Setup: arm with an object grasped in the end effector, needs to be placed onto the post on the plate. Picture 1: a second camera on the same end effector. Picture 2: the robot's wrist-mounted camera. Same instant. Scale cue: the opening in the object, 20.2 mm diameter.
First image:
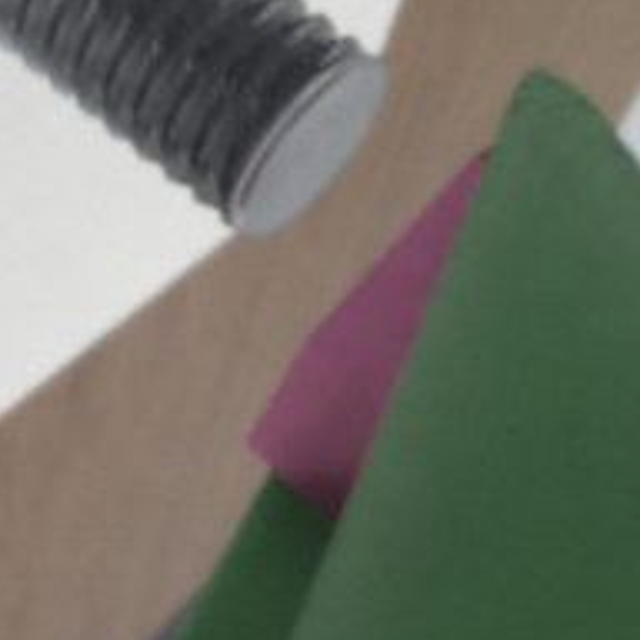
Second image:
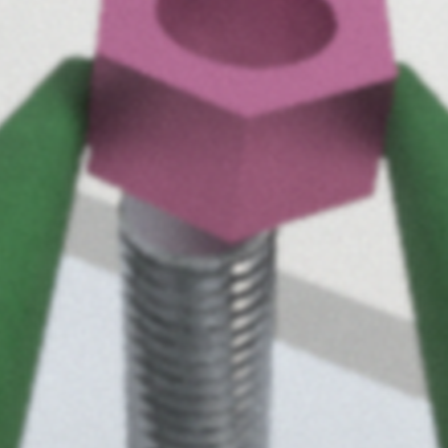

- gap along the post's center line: 12.0 mm
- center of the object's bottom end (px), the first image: (395, 272)
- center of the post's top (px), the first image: (316, 150)
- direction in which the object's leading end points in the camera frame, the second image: [-0.10, 0.83, 0.54]
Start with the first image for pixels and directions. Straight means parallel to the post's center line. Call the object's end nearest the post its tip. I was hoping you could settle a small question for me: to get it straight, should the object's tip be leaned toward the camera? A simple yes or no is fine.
No
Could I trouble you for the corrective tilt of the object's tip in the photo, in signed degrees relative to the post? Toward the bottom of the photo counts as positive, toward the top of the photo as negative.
+3°
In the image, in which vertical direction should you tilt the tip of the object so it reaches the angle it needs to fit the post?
Down
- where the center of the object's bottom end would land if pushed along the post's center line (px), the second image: (229, 210)
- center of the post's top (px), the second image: (198, 201)
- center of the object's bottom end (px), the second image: (230, 135)
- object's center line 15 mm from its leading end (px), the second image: (244, 28)
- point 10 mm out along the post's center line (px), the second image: (198, 139)
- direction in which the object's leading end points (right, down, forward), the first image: [-0.75, -0.65, 0.04]
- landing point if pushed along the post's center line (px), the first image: (287, 187)
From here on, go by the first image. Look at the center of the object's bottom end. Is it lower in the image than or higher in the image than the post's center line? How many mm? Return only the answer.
lower, 4.0 mm
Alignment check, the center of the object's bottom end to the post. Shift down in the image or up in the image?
up
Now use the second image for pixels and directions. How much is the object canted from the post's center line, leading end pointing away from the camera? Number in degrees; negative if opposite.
-4
